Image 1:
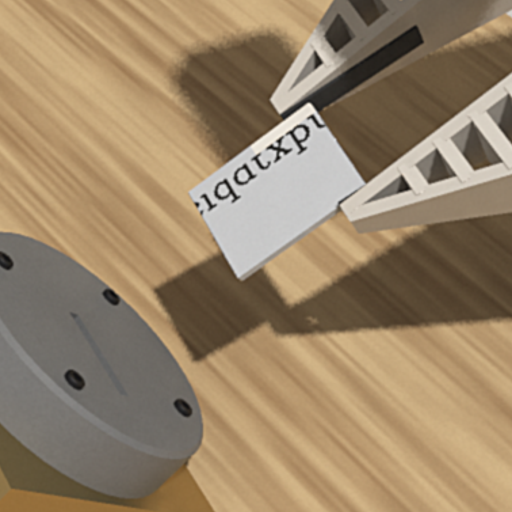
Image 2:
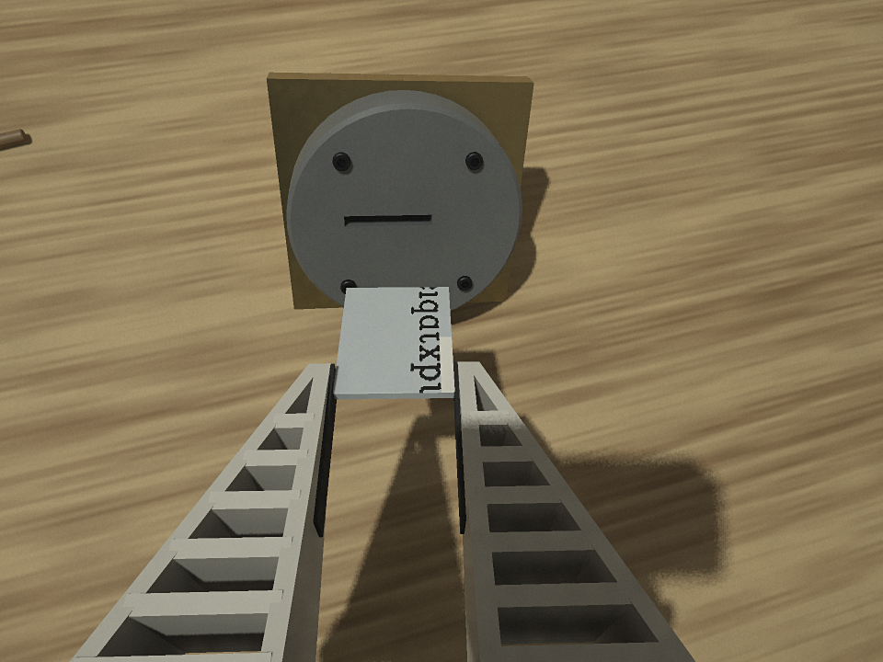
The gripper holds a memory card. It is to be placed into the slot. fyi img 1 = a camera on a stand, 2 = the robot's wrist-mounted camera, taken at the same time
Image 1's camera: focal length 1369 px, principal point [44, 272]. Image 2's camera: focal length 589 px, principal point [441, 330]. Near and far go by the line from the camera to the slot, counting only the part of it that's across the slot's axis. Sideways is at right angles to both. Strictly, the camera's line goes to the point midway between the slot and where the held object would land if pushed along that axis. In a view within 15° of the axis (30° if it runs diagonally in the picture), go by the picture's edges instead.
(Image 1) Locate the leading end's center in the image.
[214, 236]

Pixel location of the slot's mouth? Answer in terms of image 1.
[98, 353]

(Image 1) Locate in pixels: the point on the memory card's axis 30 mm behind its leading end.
[331, 151]

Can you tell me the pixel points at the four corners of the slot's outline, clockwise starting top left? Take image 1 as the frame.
[69, 311], [78, 314], [129, 396], [120, 394]

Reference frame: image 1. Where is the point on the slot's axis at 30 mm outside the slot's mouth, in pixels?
[188, 259]

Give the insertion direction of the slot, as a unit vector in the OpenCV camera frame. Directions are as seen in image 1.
[-0.63, 0.69, 0.35]

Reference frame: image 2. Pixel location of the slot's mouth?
[388, 220]

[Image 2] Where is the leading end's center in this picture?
[397, 290]

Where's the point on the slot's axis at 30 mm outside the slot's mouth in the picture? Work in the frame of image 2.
[396, 273]

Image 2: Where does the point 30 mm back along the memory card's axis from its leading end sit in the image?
[394, 388]

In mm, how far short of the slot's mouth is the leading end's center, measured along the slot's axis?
37.5 mm

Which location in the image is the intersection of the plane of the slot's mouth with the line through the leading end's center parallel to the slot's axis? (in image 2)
[387, 221]

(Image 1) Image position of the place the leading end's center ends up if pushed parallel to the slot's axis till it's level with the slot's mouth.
[100, 354]

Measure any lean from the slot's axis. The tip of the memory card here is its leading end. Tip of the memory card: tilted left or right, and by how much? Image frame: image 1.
Left by 10°

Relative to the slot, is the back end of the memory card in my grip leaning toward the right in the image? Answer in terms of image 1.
Yes

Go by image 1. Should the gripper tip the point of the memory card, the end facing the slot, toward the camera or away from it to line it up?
Away from it

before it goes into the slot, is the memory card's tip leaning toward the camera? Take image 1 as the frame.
yes

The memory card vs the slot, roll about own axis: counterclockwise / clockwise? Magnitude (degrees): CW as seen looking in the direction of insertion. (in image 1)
Counterclockwise, 3°

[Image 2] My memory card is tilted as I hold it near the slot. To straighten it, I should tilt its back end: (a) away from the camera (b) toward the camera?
b
